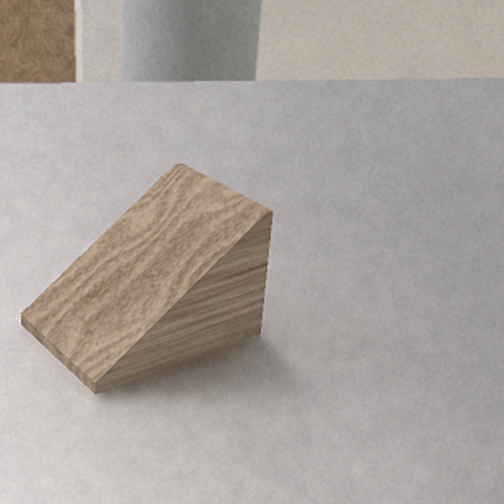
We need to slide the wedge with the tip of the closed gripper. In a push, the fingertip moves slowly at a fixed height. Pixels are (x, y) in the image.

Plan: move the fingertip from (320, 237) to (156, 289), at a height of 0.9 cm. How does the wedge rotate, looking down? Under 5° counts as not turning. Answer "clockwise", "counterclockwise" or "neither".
neither
